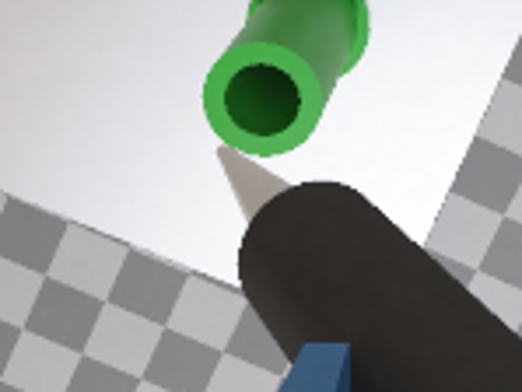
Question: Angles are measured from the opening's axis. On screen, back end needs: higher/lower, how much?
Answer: Lower, 3°
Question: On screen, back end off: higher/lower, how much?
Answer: Higher, 3°
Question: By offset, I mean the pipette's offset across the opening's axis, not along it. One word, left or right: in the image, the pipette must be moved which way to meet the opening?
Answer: right
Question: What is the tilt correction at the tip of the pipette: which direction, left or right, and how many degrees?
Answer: Right, 26°
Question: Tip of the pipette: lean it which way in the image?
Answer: Right
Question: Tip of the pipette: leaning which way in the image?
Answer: Left
